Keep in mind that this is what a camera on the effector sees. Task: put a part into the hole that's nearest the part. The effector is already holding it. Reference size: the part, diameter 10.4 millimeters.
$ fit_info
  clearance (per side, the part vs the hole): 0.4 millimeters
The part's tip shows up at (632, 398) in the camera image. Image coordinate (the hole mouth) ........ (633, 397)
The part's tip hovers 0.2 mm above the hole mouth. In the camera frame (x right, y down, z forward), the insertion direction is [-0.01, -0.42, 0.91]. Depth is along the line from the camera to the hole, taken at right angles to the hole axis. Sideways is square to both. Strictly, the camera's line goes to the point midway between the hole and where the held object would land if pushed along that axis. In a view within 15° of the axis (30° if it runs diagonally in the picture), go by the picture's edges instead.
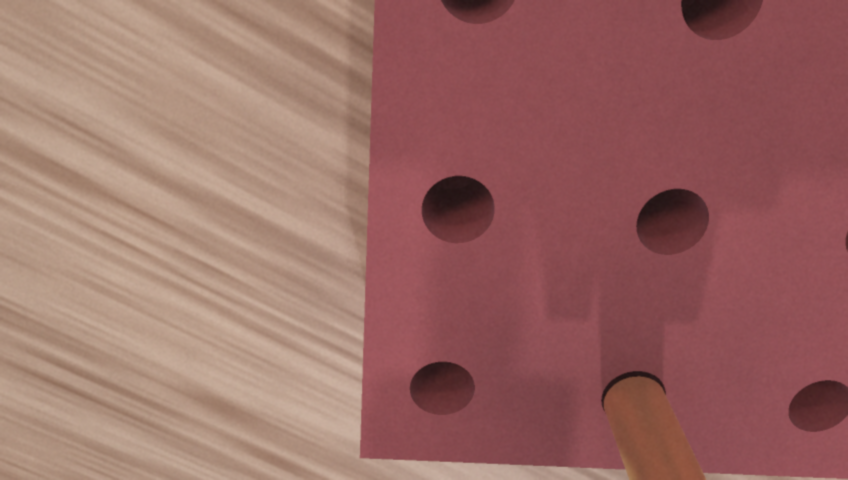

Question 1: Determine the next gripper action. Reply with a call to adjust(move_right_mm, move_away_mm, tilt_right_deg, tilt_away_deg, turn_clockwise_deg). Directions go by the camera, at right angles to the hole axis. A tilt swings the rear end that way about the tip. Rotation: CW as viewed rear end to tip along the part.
adjust(0.1, 0.1, 0, 0, 0)
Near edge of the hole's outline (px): (623, 373)
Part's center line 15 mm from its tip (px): (657, 458)
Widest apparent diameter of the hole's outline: 66 px
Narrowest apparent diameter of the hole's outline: 51 px
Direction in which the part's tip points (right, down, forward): [-0.01, -0.42, 0.91]
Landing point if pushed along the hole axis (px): (632, 397)
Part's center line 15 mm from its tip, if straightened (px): (657, 458)
